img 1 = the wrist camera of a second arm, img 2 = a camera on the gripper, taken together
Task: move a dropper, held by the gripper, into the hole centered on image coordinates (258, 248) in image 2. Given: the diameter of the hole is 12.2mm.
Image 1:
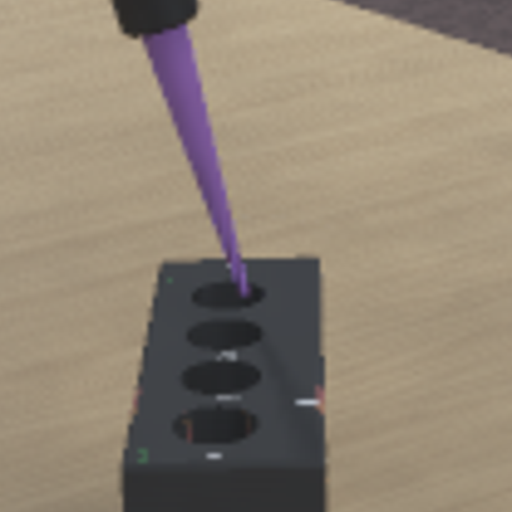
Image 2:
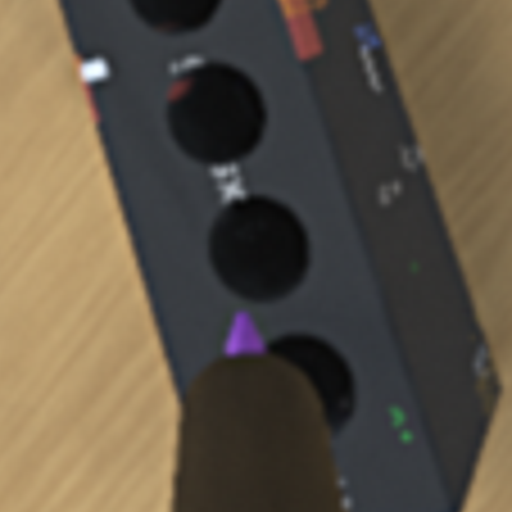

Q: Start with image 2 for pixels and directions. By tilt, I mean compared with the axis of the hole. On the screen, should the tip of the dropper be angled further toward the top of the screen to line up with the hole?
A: Yes

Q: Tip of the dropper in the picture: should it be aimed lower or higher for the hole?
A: higher

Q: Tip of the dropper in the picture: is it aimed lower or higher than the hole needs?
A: lower

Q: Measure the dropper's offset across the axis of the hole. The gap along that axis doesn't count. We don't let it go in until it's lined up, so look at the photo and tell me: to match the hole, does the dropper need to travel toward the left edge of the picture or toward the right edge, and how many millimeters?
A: Toward the right edge, 1.0 mm

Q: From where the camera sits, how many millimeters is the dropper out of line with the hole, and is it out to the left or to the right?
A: 1.0 mm, to the left

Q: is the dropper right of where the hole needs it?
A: no

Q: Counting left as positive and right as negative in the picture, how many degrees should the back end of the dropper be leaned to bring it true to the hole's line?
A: 13.9°

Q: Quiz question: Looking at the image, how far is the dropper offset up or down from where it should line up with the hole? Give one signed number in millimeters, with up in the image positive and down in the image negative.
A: -7.1 mm

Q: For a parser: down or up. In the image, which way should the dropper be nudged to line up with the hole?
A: up

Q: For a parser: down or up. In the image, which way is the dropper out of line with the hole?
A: down
